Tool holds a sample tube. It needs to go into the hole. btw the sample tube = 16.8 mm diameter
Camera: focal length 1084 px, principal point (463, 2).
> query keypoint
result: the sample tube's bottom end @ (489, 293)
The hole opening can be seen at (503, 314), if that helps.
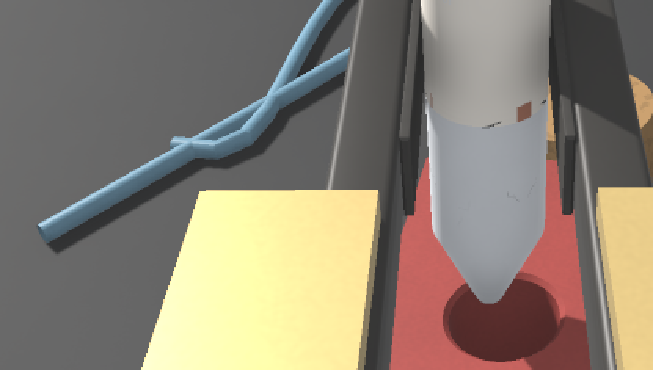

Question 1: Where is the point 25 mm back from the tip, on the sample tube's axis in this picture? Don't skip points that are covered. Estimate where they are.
(487, 168)

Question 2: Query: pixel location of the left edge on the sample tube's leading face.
(475, 294)

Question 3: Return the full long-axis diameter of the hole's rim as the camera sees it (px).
112

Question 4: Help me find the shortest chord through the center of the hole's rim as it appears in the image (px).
83

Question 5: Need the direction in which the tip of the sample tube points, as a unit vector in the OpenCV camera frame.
[0.02, 0.85, 0.52]

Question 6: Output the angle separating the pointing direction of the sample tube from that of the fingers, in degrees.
90

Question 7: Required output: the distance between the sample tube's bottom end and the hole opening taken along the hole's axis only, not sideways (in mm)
1

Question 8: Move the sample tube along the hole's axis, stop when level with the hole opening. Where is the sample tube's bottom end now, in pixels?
(490, 300)

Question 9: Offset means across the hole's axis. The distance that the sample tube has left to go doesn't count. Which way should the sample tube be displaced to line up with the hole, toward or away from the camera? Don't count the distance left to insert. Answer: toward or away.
toward

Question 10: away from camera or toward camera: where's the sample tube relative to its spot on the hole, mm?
away from camera, 3 mm

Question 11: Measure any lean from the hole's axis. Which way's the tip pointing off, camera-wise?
Away from the camera.

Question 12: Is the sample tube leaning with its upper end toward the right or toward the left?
Its upper end is leaning toward the right.

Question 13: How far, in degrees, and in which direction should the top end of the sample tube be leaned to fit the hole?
5° to the left
